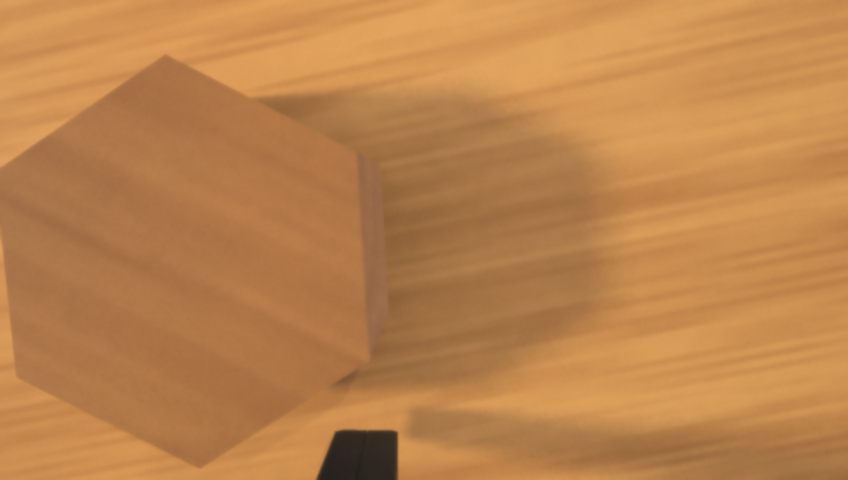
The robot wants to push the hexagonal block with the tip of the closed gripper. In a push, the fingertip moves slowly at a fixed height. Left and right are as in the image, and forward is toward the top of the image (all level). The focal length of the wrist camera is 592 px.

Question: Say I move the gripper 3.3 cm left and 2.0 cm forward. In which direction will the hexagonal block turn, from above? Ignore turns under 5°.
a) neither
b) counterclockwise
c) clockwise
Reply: c
